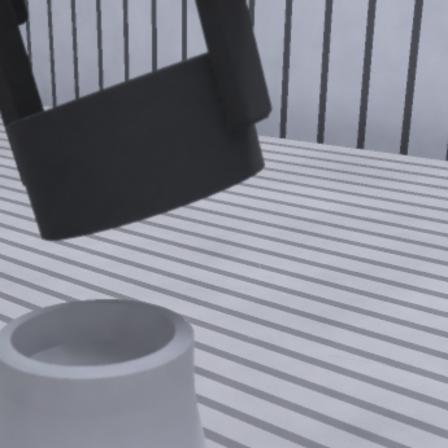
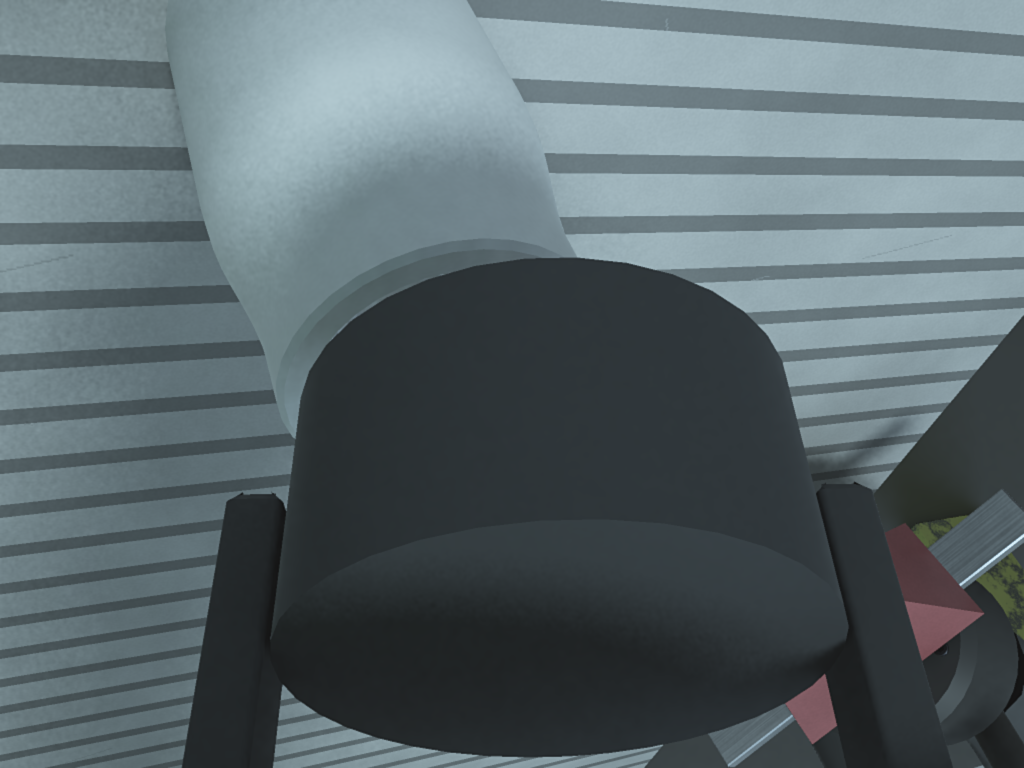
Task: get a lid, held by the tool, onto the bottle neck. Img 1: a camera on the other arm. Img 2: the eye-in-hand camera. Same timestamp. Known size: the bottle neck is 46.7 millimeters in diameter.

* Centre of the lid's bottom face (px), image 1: (149, 202)
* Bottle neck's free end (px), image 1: (92, 333)
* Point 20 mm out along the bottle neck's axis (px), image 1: (88, 250)
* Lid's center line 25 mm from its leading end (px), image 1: (119, 94)
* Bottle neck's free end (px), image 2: (447, 373)
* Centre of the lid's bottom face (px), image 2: (543, 428)
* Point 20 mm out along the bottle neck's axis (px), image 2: (491, 488)
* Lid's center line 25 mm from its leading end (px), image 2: (556, 644)
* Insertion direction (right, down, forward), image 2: [-0.31, -0.74, 0.59]
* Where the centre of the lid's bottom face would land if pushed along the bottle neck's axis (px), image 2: (472, 267)
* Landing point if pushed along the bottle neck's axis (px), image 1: (151, 309)
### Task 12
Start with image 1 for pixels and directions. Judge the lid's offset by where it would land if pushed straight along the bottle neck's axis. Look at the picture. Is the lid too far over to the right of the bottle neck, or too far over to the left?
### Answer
right
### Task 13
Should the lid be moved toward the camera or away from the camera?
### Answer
toward the camera
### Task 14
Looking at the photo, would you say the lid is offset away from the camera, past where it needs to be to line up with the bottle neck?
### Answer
Yes
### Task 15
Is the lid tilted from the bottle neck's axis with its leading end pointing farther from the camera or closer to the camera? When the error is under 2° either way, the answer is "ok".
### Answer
Closer
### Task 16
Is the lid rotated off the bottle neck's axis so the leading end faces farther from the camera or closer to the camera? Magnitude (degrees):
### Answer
Closer, 9°
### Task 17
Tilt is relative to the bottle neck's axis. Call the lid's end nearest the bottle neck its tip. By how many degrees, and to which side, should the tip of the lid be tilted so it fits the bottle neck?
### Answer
14° to the left
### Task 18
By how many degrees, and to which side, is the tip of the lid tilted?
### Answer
14° to the right
